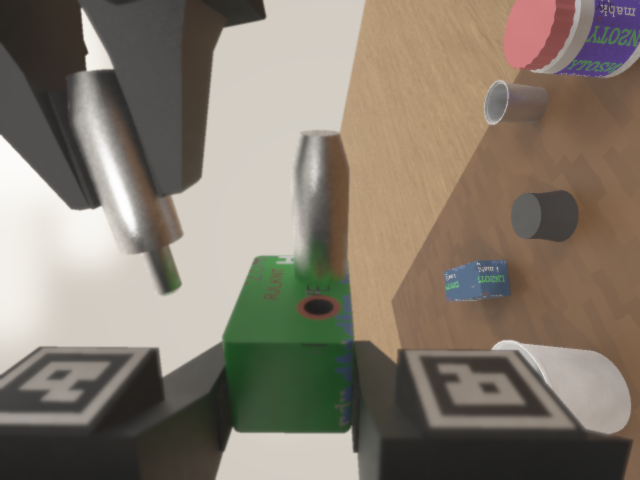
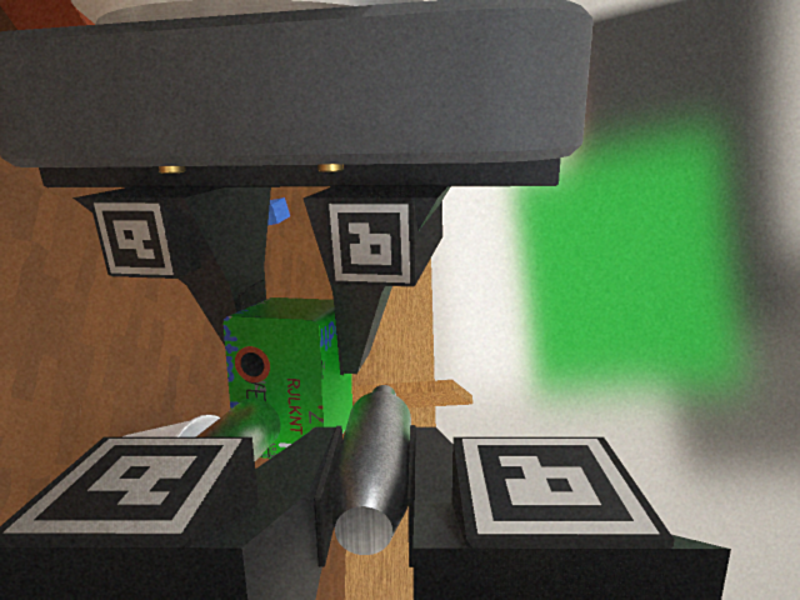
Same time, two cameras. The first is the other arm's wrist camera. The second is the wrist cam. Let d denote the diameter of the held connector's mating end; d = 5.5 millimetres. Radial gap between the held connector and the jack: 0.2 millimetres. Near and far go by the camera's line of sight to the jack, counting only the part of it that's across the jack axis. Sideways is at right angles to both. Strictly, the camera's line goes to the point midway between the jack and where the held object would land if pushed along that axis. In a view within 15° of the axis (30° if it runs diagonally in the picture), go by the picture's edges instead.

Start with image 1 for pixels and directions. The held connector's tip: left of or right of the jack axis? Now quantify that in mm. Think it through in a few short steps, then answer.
Tip at (169, 291), jack at (318, 307)
Gap along the axis ≈ 0.5 mm
Pushed straight in, it lands at (170, 293)
Its miss has a component of 146.5 px left
Scale that way ≈ 5.11 px/mm
Offset = 146.5 / 5.11 = 28.7 mm
Answer: Left, 28.7 mm

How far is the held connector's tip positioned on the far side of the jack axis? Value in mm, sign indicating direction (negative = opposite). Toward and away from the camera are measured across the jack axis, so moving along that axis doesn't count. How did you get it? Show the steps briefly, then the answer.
Image 1: tip at (169, 291), jack at (318, 307)
Image 2: tip at (383, 394), jack at (252, 364)
Let g be the gap along the axis, d the offset away from image 1's camera, and s the offset to the right in image 1
s ≈ -28.7 mm
In image 1 it looks 3.6 mm out along the axis: 0.84 g + 0.53 d + 0.12 s = 3.6
In image 2 it looks 21.3 mm across the axis (down is positive): 0.94 d - 0.34 s = 21.3
Solving: g = 0.6 mm, d = 12.3 mm
Answer: 12.3

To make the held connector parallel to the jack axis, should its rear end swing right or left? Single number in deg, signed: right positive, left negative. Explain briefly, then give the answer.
Tip at (169, 291)
30 mm back along its center line: (118, 144)
If it were straight, that would be at (143, 143)
The difference has a component of 29.1 px left
At about 6.07 px/mm, that's 29.1 / 6.07 = 4.8 mm
Its rear end leans asin(4.8 / 30) = 9° that way, so its tip points right
Answer: 9

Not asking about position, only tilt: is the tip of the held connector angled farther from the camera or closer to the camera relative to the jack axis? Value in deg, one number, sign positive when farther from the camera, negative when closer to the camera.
-5
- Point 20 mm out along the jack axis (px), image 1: (317, 209)
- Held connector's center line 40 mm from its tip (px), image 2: (365, 520)
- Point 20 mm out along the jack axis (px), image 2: (200, 399)
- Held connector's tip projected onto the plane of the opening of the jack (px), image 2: (384, 394)
